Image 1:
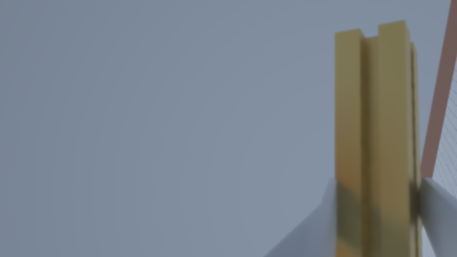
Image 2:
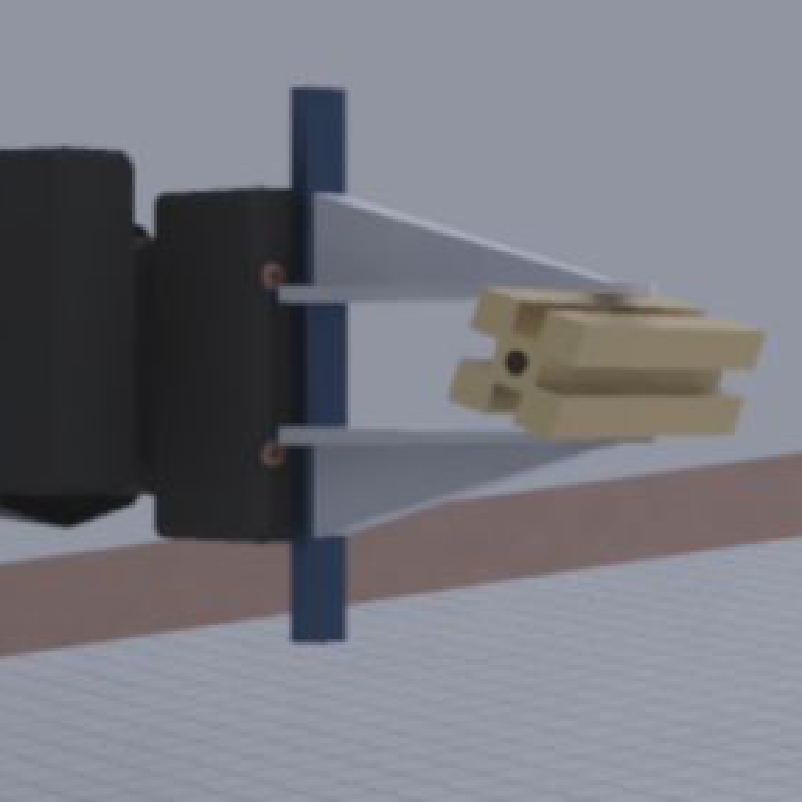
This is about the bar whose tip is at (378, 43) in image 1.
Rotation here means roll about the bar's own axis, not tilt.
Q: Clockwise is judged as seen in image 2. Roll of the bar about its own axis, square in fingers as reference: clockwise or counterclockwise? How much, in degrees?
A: Clockwise, 19°
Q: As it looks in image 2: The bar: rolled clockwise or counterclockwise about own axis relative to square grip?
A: Clockwise
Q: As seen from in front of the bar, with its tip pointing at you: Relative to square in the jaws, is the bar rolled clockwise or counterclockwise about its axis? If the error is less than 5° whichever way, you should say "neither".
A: Clockwise
